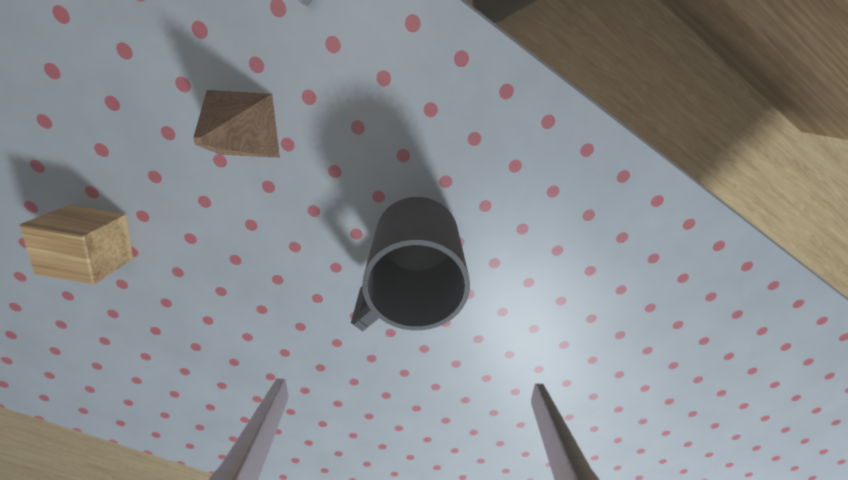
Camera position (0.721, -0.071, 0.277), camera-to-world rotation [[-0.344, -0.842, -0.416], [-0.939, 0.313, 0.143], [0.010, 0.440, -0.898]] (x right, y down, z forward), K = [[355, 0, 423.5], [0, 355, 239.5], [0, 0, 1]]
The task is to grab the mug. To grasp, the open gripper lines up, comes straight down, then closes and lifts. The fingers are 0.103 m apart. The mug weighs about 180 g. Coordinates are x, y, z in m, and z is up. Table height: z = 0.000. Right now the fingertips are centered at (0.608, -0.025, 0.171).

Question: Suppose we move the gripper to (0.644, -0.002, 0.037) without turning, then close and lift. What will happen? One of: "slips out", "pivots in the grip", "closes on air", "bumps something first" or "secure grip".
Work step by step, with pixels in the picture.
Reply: Open fingertips: (296, 211) and (438, 216)
Their height above the table: 0.037 m
Way in: a finger hits the mug at (441, 249).
Answer: bumps something first

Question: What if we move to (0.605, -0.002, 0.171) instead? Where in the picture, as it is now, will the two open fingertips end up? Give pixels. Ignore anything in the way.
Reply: (242, 406) and (481, 410)

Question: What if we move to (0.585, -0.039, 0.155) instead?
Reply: (347, 385) and (561, 389)

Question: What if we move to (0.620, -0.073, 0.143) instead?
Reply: (387, 294) and (612, 299)

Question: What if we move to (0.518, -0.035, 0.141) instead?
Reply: (395, 445) and (567, 447)

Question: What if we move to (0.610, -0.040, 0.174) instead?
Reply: (313, 380) and (568, 385)

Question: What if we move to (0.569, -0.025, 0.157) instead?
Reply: (335, 416) and (541, 420)

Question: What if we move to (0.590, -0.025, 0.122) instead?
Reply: (332, 338) and (515, 342)
